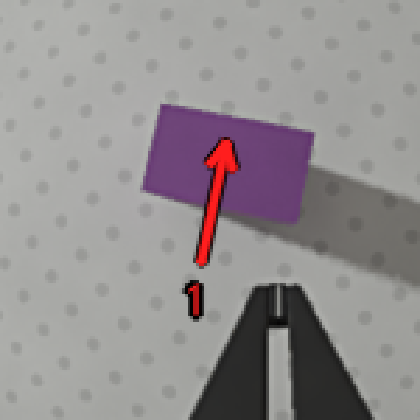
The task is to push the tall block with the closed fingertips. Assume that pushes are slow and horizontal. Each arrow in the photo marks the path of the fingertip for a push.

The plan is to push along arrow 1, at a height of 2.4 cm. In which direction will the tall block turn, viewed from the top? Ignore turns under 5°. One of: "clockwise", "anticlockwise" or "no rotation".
clockwise
